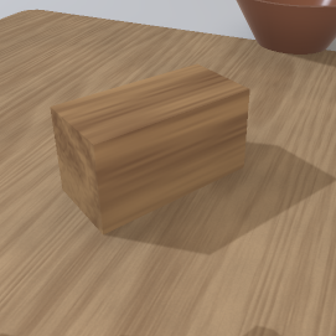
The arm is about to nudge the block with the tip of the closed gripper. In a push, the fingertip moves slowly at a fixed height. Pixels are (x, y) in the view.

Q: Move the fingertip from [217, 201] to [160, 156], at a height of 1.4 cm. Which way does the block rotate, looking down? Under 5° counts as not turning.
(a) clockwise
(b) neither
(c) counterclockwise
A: b
